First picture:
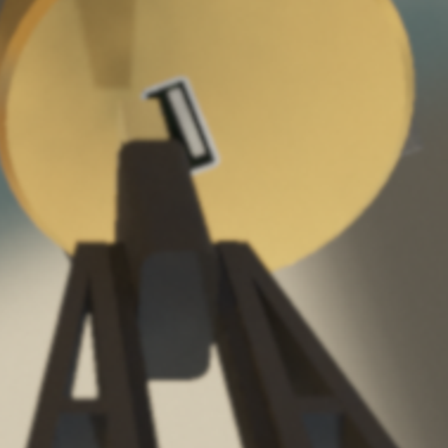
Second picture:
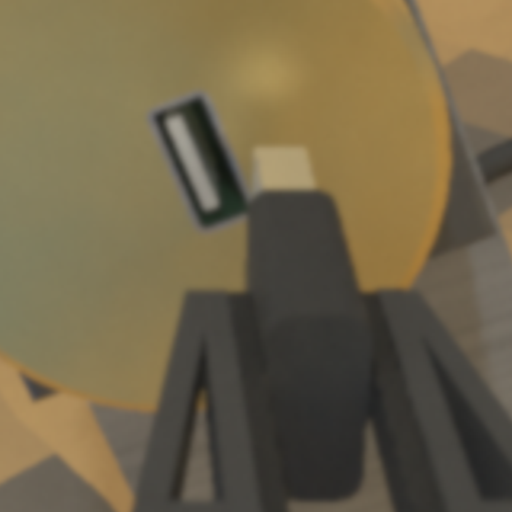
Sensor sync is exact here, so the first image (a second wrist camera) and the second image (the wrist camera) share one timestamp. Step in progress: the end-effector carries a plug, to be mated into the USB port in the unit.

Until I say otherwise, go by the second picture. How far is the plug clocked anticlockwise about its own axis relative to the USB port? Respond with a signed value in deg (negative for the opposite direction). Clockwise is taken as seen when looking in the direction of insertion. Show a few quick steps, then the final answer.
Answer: Across its tip, its midline runs from (252, 209) to (303, 210)
Matched to the USB port, that would run from (253, 218) to (301, 201)
So it's rolled about 23° clockwise
=> -23
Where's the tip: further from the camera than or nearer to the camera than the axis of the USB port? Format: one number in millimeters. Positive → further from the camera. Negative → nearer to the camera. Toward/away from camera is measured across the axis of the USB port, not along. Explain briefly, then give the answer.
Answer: The second picture: tip at (277, 209), USB port at (202, 163)
The first picture: tip at (135, 144), USB port at (180, 128)
Let g be the gap along the axis, d the offset away from the second picture's camera, and s the offset to the right in the second picture
s ≈ 6.1 mm
In the second picture it looks 4.7 mm out along the axis: 0.38 g + 0.92 d - 0.05 s = 4.7
In the first picture it looks 0.2 mm out along the axis: 0.48 g - 0.86 d - 0.14 s = 0.2
Solving: g = 6.9 mm, d = 2.6 mm
=> +2.6
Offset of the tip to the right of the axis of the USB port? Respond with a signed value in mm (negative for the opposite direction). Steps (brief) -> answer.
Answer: Tip at (277, 209), USB port at (202, 163)
Gap along the axis ≈ 6.8 mm
Pushed straight in, it lands at (271, 179)
Its miss has a component of 66.5 px to the right
Scale that way ≈ 10.97 px/mm
Offset = 66.5 / 10.97 = 6.1 mm
=> +6.1
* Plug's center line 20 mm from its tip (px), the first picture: (157, 236)
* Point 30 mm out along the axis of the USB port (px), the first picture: (223, 264)
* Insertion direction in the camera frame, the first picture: [-0.02, -0.46, 0.89]
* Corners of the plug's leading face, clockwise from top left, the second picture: (254, 146), (306, 146), (300, 271), (249, 271)
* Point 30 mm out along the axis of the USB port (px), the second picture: (217, 315)
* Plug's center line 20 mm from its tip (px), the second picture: (298, 315)
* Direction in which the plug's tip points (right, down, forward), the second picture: [0.03, -0.36, 0.93]
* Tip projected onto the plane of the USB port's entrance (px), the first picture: (129, 117)
